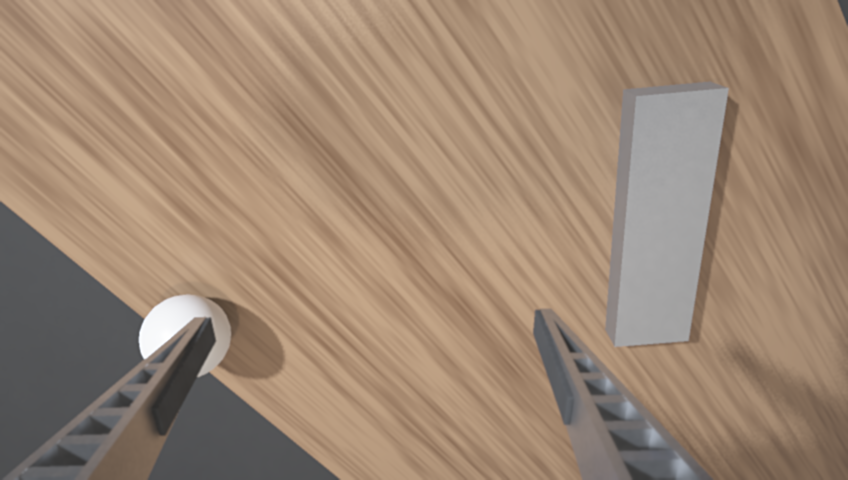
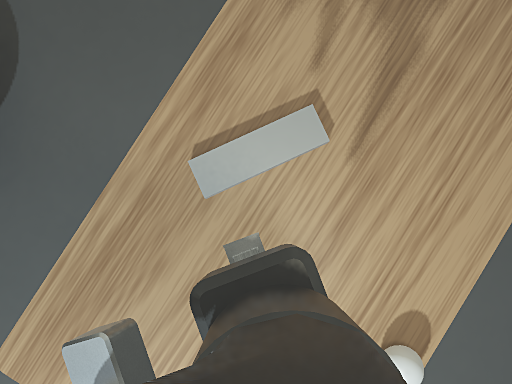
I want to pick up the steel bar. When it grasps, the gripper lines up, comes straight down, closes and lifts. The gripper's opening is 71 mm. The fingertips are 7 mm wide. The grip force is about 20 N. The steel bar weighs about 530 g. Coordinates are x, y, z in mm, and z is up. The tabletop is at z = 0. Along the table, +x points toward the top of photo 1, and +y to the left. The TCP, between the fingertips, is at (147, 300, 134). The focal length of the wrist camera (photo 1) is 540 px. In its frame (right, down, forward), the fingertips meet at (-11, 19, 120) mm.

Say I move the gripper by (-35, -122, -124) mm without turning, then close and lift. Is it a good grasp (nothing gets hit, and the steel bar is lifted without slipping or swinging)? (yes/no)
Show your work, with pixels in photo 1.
Open fingertips: (583, 230) and (736, 227)
Their height above the table: 10 mm
Way in: clear.
The fingers overlap it by 5 mm from their tips.
Width at the pads: 37 mm
Once gripped, the pads press on it head-on.
Weight: about 530 g
Center of mass: (658, 225), 1 mm horizontally from the middle of where it's gripped
The pads can hold that.
Answer: yes
